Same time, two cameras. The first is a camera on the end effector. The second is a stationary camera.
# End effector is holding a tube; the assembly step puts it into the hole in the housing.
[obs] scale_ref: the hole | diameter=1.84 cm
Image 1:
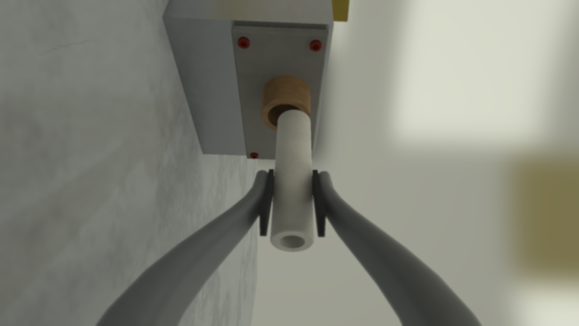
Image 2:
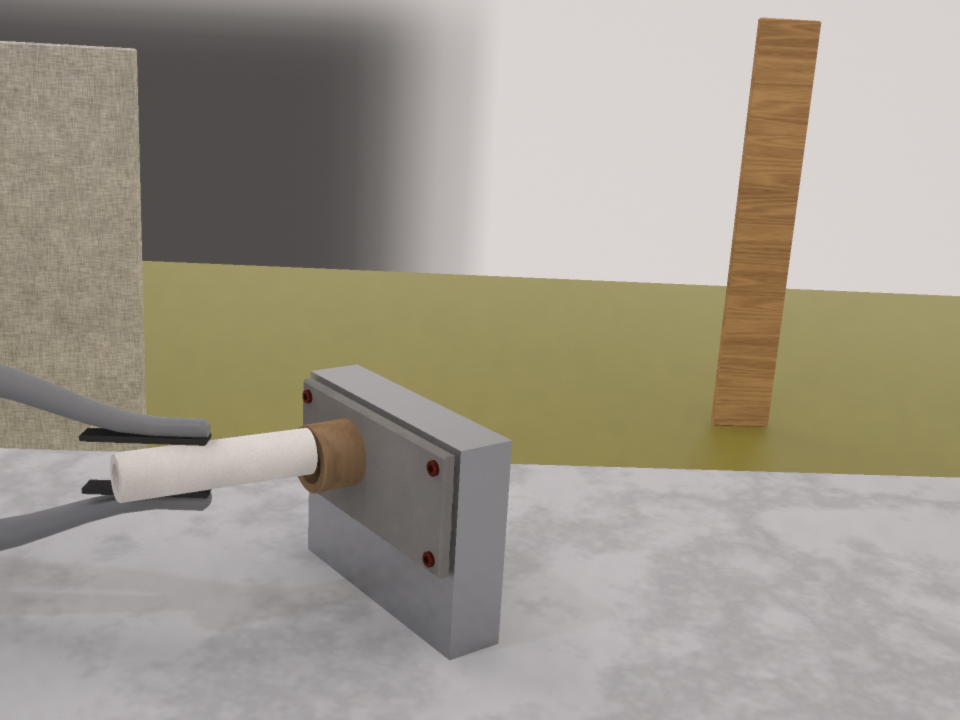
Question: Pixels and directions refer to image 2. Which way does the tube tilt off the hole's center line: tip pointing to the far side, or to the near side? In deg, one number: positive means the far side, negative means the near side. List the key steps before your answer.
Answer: Tip at [308, 451]
50 mm back along its center line: [171, 470]
If it were straight, that would be at [176, 475]
The difference has a component of 5.5 px to the far side
At about 1.06 px/mm, that's 5.5 / 1.06 = 5.2 mm
Its rear end leans asin(5.2 / 50) = 6° that way, so its tip points to the near side
Final answer: -6
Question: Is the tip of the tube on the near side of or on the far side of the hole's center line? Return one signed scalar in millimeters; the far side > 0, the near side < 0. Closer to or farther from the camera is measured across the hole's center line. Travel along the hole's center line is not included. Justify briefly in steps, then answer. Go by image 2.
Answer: Image 2: tip at [308, 451], hole at [308, 459]
Image 1: tip at [294, 122], hole at [285, 117]
Let g be the gap along the axis, d the offset away from image 2's camera, and s the offset downward in image 2
s ≈ -3.1 mm
In image 2 it looks -0.6 mm out along the axis: 0.89 g + 0.45 d = -0.6
In image 1 it looks 2.7 mm out along the axis: 0.73 g - 0.62 d + 0.28 s = 2.7
Solving: g = 1.4 mm, d = -4.1 mm
Final answer: -4.1
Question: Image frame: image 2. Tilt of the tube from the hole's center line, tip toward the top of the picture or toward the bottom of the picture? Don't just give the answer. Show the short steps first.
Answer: Tip at [308, 451]
50 mm back along its center line: [171, 470]
If it were straight, that would be at [176, 475]
The difference has a component of 6.6 px toward the top of the picture
At about 2.95 px/mm, that's 6.6 / 2.95 = 2.2 mm
Its rear end leans asin(2.2 / 50) = 3° that way, so its tip points toward the bottom of the picture
Final answer: down
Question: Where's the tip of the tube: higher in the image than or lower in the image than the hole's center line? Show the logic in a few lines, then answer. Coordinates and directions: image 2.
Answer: Tip at [308, 451], hole at [308, 459]
Gap along the axis ≈ 1.4 mm
Pushed straight in, it lands at [311, 450]
Its miss has a component of 8.4 px toward the top of the picture
Scale that way ≈ 2.74 px/mm
Offset = 8.4 / 2.74 = 3.1 mm
Final answer: higher
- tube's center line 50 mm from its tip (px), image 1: [292, 202]
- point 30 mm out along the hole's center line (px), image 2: [232, 474]
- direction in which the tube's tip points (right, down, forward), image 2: [0.86, -0.09, 0.50]
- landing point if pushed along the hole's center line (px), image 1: [294, 120]
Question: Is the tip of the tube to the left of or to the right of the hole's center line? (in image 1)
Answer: right
